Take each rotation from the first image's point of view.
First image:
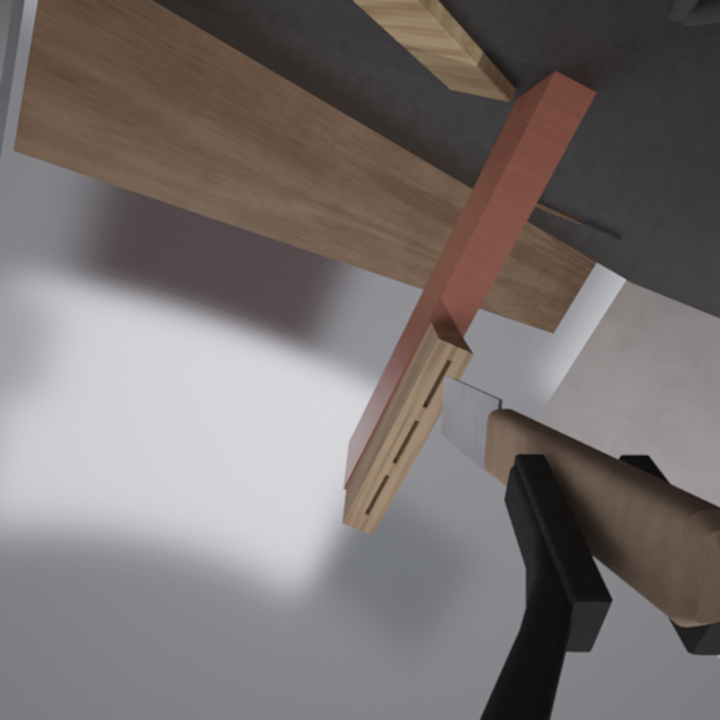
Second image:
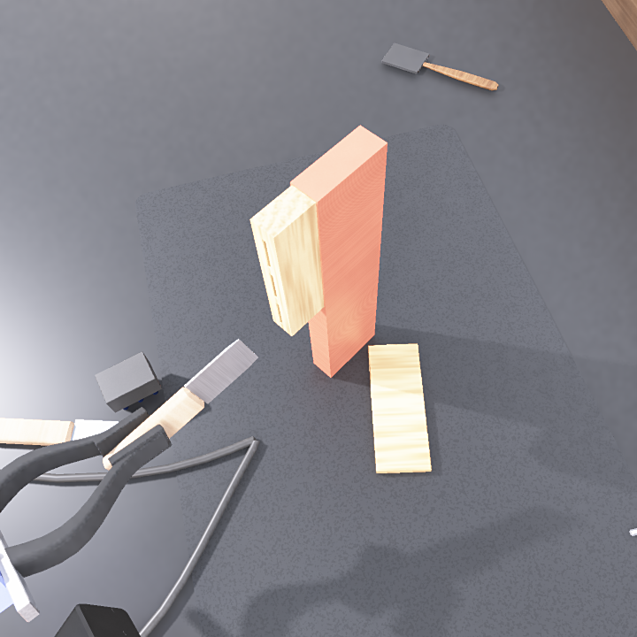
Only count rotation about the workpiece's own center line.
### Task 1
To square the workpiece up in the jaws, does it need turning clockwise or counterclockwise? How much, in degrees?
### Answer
2° counterclockwise
